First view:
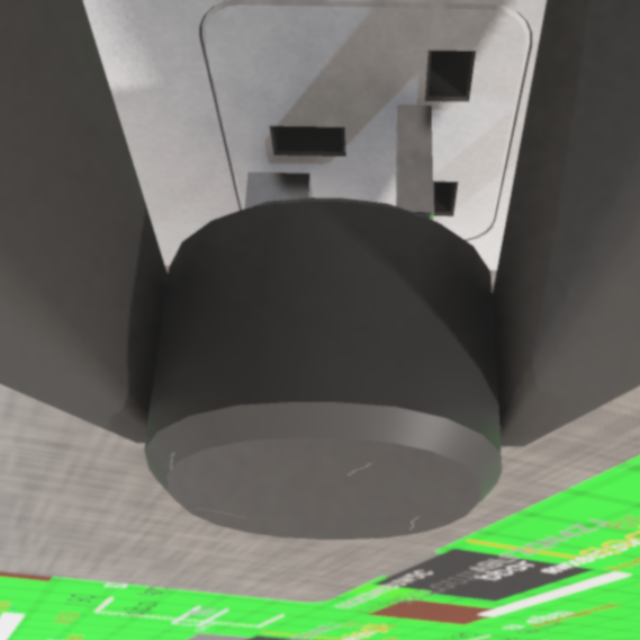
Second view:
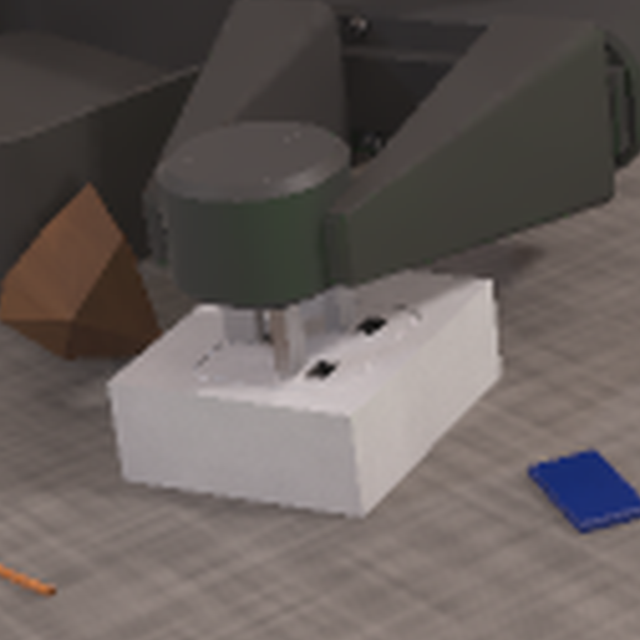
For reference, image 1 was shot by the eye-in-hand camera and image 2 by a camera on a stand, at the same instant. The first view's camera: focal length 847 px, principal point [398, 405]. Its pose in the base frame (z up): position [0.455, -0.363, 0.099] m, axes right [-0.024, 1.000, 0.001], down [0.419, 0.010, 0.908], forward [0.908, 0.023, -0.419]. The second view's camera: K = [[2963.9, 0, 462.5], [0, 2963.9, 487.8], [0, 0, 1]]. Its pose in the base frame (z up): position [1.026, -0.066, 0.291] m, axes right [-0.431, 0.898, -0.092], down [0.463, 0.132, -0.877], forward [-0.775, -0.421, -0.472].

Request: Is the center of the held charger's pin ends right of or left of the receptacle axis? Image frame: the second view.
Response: Left
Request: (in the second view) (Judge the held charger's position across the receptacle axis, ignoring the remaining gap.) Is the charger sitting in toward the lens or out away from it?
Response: in
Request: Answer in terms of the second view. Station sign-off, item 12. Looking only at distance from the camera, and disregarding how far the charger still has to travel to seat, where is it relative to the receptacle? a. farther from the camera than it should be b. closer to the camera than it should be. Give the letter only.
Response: b
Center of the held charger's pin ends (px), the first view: [337, 180]
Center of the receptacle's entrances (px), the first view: [367, 142]
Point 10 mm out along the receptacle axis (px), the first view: [366, 206]
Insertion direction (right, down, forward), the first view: [0.00, -0.91, 0.42]
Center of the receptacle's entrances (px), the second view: [307, 342]
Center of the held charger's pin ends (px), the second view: [277, 344]
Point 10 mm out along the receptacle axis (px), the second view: [301, 300]
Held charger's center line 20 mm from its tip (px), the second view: [266, 258]
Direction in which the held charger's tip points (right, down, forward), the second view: [0.09, 0.88, 0.47]
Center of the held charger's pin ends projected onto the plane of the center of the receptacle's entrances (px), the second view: [278, 351]
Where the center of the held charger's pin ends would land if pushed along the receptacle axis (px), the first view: [338, 170]
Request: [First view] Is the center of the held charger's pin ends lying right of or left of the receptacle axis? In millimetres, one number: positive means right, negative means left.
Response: -3.7
